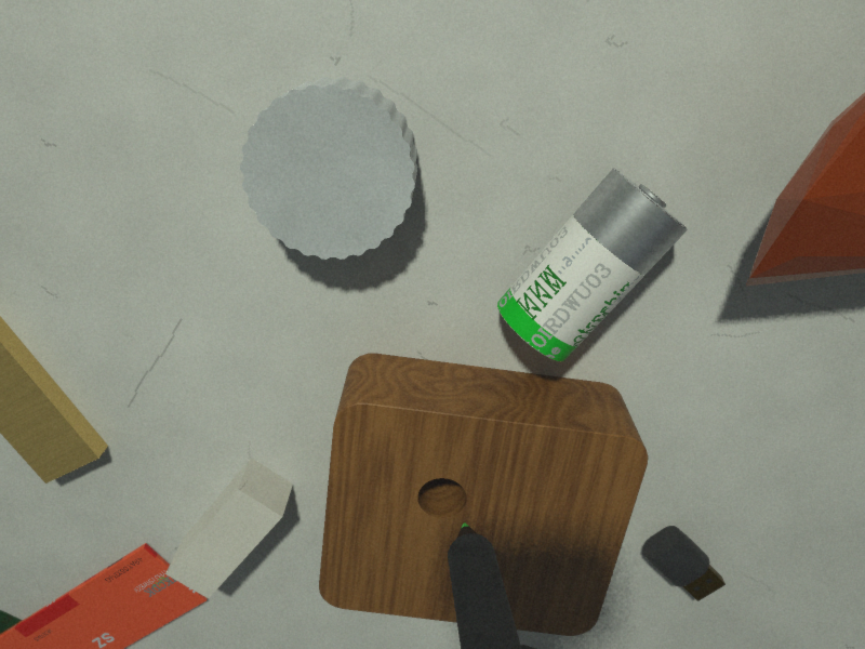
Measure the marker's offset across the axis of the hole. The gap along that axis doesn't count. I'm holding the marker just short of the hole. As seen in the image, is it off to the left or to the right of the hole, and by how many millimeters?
To the right, 6.2 mm
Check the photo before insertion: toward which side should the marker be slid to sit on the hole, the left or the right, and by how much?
The left, 6.2 mm
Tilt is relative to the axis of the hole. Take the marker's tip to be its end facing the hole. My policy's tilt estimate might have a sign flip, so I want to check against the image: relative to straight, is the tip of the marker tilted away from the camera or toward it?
The tip is tilted away from the camera.
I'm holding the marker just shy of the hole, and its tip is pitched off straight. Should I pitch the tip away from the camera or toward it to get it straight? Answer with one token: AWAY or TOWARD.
TOWARD
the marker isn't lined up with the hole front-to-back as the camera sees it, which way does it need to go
back, away from the camera
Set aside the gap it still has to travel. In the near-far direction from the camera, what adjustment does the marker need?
Move it farther from the camera.
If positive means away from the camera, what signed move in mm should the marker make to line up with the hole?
+8.8 mm
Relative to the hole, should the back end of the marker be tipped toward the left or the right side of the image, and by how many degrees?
Toward the left side, 4 degrees
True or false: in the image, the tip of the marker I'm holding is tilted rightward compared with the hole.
False
